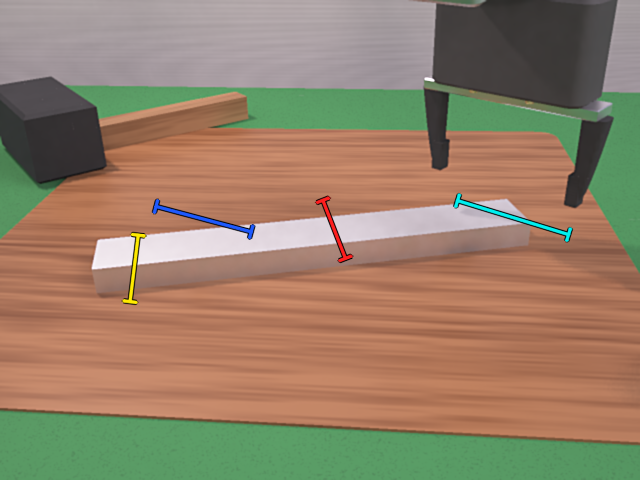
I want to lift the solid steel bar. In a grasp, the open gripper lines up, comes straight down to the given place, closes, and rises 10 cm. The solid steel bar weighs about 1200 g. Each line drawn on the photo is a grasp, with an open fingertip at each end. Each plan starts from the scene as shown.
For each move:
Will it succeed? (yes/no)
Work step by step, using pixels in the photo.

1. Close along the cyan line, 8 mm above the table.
Open fingertips: (457, 200) and (568, 234)
Way in: clear.
The fingers overlap it by 8 mm from their tips.
They meet a corner or a slope.
That's too steep for friction to hold.
Answer: no

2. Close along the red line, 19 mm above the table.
Open fingertips: (322, 200) and (345, 258)
Way in: clear.
Between the pads: nothing. They close 3 mm short of it.
Answer: no
